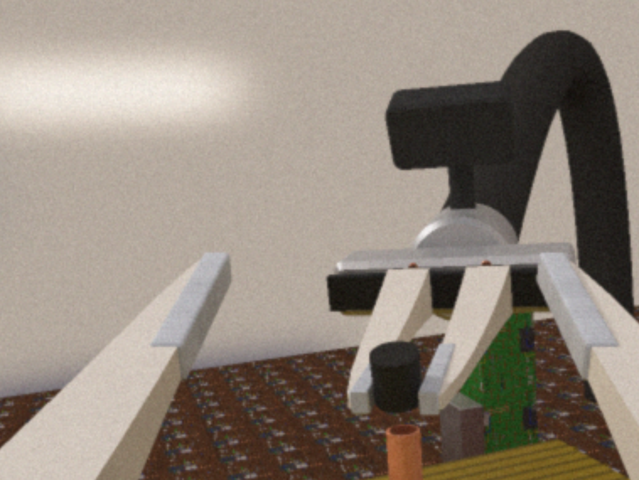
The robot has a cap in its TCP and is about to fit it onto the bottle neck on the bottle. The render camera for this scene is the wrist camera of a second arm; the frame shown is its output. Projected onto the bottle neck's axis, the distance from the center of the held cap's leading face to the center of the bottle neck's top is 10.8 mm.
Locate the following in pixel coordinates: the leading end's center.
(399, 399)
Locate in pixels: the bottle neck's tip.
(403, 430)
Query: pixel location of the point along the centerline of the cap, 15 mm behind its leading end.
(394, 357)
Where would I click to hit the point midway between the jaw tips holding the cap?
(393, 403)
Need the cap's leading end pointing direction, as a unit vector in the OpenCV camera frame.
[0.10, 0.92, 0.37]
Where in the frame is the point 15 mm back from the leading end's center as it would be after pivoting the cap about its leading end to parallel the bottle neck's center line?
(396, 352)
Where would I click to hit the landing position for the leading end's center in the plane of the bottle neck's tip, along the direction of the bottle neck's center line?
(401, 433)
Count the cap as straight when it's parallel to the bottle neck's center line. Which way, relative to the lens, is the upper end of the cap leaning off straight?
Toward the lens
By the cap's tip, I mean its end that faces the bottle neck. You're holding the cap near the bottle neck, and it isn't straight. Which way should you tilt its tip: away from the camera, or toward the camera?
toward
